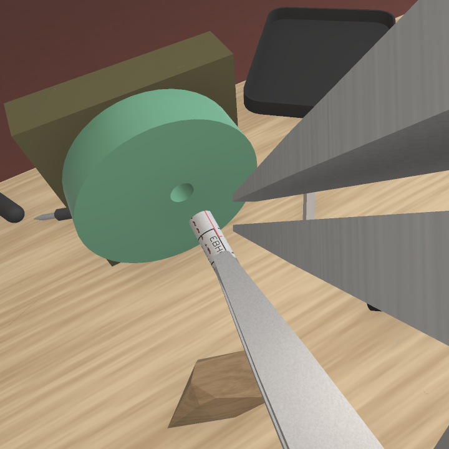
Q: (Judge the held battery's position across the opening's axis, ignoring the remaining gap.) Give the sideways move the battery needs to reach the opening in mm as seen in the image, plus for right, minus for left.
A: -1.5 mm

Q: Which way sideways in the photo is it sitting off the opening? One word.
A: right

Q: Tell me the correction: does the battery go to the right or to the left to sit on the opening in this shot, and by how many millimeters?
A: To the left, 1.5 millimeters

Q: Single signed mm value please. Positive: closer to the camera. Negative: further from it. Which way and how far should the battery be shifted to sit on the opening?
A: 4.3

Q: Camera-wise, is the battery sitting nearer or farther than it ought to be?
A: farther

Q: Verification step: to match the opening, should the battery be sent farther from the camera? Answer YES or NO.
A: NO

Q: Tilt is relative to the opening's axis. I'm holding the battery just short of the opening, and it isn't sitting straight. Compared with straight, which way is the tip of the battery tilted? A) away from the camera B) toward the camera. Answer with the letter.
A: B

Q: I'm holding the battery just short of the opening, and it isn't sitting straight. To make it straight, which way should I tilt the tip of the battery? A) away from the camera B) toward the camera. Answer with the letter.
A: A

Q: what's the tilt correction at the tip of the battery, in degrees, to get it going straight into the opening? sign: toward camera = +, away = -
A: -10°
